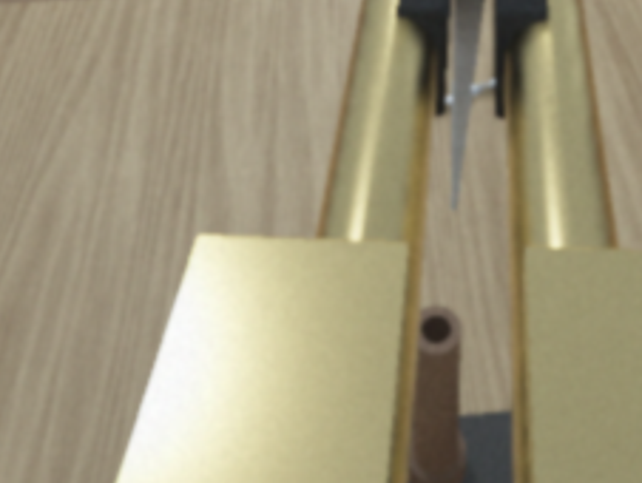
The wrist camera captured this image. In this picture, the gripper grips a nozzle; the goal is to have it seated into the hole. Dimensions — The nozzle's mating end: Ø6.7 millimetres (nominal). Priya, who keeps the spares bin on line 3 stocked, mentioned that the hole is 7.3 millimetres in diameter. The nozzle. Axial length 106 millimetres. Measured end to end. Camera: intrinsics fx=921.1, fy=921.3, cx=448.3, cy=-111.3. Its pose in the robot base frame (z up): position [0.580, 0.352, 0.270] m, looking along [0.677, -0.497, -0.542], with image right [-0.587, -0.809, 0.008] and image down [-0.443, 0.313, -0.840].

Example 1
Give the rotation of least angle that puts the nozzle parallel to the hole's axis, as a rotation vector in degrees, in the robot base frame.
[-10, -9, 0]
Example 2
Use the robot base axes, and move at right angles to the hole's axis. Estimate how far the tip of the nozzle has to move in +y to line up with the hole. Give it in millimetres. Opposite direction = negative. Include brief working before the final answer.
Move right ≈ -3.7 mm, along [-0.59, -0.81, 0.00]
Move away from the camera ≈ -1.9 mm, along [0.81, -0.59, 0.00]
y: -3.7 × -0.81 + -1.9 × -0.59 = 4.1 mm
Final answer: 4.1
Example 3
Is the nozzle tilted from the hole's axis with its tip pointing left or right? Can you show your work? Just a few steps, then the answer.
Tip at (453, 208)
30 mm back along its center line: (462, 85)
If it were straight, that would be at (455, 107)
The difference has a component of 7.5 px right
At about 5.06 px/mm, that's 7.5 / 5.06 = 1.5 mm
Its tail end leans asin(1.5 / 30) = 3° that way, so its tip points left
Final answer: left
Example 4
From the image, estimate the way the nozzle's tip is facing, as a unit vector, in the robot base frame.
[-0.15, 0.17, -0.97]
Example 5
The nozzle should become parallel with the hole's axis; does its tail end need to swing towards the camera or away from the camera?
towards
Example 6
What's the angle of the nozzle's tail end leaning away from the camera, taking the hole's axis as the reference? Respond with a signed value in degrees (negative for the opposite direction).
13
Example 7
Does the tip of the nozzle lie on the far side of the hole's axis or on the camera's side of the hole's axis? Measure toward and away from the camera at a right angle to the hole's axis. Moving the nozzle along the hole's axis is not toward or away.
far side
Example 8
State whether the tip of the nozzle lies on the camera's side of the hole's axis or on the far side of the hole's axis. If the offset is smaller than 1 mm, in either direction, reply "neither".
far side
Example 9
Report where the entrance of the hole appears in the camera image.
(436, 329)
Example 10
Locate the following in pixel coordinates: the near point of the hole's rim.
(435, 343)
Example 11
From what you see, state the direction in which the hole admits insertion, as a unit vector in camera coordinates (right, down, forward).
[-0.01, 0.84, 0.54]
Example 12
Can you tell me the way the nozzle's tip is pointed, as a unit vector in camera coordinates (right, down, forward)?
[-0.06, 0.94, 0.34]
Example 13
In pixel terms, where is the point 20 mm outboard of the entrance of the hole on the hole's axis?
(436, 276)
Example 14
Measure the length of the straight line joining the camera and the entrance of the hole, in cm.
23.9 cm
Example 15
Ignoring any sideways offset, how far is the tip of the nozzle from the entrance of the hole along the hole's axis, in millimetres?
41.0 mm
